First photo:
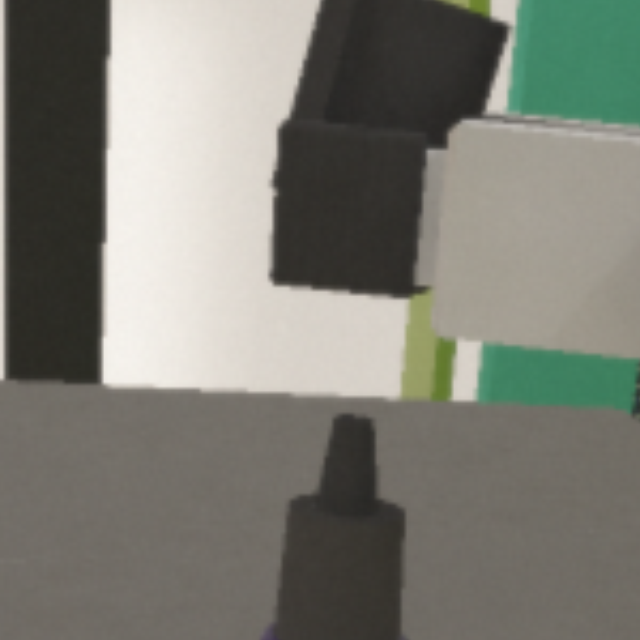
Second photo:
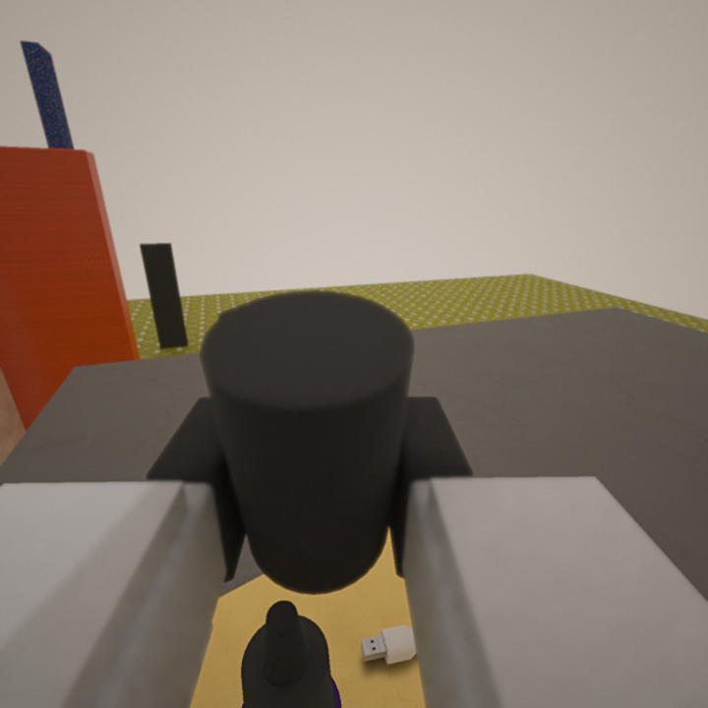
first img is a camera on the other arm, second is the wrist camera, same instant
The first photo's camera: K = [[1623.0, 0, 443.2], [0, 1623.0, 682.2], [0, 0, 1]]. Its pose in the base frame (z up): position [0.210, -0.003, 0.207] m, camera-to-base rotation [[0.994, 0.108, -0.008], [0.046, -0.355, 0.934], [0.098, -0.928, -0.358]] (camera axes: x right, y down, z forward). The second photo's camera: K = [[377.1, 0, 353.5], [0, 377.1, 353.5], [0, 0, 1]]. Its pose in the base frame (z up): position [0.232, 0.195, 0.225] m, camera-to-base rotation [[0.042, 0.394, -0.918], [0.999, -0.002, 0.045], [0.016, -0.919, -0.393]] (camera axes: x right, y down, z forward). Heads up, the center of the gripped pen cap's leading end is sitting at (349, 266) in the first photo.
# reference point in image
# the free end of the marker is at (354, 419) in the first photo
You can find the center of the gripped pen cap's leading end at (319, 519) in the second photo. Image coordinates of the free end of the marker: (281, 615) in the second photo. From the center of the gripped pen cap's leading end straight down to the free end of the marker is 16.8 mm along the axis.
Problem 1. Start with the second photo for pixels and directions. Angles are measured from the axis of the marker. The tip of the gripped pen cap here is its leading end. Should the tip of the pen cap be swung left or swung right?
It should be swung left.

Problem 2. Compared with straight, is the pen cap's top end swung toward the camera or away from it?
The top end is swung toward the camera.

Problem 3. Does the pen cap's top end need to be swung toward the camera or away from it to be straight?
The top end needs to be swung away from the camera.

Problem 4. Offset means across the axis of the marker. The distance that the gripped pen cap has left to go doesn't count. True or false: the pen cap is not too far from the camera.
False

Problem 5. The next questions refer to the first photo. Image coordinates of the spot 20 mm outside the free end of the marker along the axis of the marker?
(367, 245)

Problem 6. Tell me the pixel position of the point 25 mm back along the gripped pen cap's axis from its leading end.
(413, 49)

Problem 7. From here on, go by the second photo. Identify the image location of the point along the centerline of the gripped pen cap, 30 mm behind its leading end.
(310, 342)

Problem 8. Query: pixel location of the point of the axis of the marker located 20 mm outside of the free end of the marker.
(272, 516)

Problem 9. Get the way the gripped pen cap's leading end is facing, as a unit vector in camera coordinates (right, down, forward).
[-0.02, 0.82, 0.58]

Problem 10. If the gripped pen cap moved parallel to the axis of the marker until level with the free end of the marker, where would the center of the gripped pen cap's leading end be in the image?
(321, 598)

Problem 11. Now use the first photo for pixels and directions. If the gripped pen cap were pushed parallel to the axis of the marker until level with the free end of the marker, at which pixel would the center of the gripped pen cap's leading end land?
(339, 407)

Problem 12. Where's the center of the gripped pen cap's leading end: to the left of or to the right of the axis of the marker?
Left
